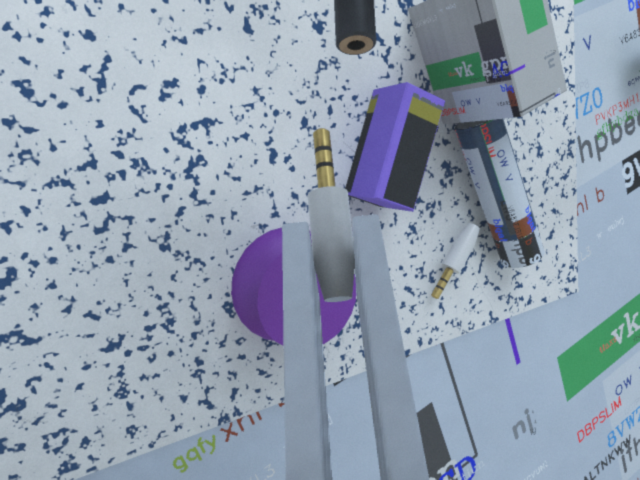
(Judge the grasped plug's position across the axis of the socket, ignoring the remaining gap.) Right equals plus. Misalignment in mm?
-7.8 mm

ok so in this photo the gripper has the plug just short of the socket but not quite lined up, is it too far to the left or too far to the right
too far to the left

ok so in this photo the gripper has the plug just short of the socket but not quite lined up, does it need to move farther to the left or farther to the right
farther to the right

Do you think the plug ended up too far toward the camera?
No

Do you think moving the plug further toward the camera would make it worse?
No

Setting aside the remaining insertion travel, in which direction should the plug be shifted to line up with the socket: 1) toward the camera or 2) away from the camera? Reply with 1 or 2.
1

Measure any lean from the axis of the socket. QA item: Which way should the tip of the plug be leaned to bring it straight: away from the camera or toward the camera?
The tip should be leaned 7° toward the camera.

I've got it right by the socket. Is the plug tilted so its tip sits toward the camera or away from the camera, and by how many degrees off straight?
Tip away from the camera, 7°

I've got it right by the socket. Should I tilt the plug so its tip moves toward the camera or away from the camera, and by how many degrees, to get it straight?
Tip toward the camera, 7°

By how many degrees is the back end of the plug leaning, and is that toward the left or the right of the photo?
4°, toward the right.
